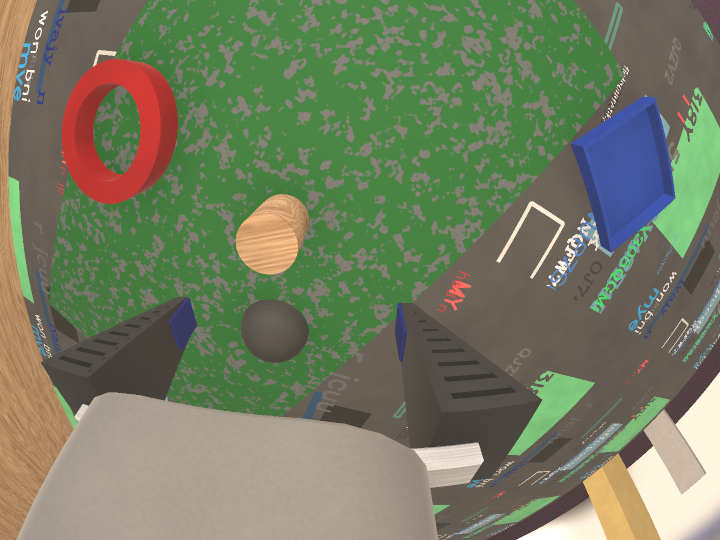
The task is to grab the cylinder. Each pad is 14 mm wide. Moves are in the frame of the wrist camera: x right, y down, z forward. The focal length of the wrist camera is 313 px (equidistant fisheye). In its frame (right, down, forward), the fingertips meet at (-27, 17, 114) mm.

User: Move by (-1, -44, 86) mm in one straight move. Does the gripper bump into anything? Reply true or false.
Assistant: true
